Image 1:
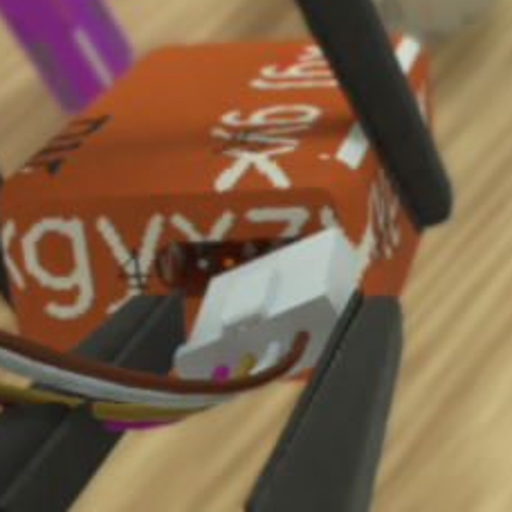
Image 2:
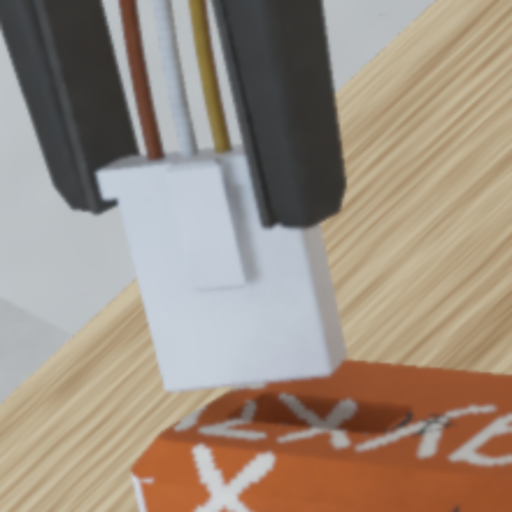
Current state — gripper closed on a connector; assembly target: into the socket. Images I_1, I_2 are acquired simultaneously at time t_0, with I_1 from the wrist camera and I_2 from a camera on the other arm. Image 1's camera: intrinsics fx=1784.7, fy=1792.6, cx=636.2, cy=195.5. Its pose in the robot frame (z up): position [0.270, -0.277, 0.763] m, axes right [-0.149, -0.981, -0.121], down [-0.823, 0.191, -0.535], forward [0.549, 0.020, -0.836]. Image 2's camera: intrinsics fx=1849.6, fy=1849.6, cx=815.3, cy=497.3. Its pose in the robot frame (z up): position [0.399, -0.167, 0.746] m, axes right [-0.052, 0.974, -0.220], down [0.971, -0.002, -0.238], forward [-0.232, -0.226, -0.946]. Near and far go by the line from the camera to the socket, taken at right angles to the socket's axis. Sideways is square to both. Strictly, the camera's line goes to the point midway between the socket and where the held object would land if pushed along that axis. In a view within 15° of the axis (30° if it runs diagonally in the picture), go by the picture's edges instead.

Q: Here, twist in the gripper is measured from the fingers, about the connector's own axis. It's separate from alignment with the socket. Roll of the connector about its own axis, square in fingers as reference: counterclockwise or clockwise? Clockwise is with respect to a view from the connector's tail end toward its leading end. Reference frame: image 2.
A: counterclockwise
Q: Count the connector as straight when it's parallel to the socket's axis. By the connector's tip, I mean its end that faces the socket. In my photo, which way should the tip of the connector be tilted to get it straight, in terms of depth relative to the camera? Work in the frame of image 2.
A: Away from the camera
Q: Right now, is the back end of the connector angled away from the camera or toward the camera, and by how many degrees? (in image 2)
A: Away from the camera, 5 degrees
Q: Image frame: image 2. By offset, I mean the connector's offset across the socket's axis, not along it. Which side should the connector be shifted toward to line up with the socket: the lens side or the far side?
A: the lens side
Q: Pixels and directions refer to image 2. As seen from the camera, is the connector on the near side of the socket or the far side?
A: far
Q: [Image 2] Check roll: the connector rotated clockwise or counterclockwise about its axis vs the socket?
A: counterclockwise
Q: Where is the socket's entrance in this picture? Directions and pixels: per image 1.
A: [238, 267]
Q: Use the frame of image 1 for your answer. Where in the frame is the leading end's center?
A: [285, 274]
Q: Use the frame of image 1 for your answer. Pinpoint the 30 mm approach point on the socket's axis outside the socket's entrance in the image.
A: [153, 404]
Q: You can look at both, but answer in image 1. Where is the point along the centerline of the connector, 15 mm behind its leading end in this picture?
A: [265, 343]
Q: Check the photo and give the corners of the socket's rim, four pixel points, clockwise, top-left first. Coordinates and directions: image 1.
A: [162, 242], [307, 236], [314, 293], [170, 299]
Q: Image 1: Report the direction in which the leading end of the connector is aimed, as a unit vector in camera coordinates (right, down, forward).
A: [-0.07, -0.35, 0.93]
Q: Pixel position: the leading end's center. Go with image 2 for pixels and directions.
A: [258, 375]
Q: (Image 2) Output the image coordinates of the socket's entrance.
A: [319, 412]
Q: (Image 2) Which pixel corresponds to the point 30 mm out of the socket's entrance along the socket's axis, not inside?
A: [251, 11]
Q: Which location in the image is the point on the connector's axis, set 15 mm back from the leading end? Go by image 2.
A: [213, 181]
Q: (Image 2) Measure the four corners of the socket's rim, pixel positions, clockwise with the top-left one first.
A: [221, 418], [265, 391], [417, 406], [377, 435]
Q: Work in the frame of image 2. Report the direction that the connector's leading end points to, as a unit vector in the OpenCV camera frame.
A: [0.11, 0.93, 0.36]
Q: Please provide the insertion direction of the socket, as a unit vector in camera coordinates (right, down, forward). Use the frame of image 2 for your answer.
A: [0.05, 0.91, 0.42]
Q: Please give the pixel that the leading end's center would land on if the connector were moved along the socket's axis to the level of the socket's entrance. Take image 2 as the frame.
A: [264, 407]
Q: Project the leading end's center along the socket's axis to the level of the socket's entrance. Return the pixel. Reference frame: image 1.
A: [290, 264]
